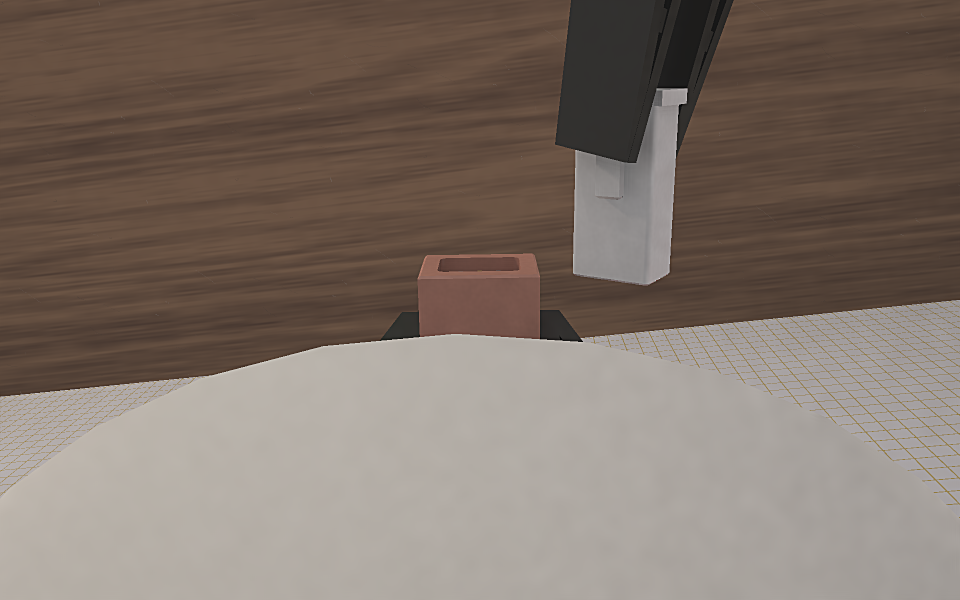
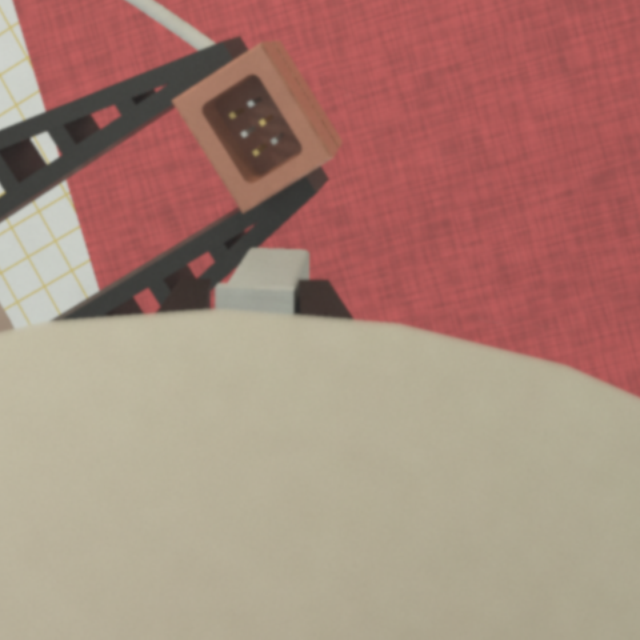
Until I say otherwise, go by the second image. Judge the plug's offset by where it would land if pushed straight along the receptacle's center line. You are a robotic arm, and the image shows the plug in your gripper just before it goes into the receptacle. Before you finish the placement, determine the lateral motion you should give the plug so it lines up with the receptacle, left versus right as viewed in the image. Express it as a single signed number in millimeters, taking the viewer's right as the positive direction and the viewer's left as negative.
-3.7 mm
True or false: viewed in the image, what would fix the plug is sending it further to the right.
False
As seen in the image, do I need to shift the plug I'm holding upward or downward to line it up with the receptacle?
upward
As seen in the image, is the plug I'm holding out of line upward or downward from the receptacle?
downward
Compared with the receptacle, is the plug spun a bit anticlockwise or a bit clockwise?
clockwise
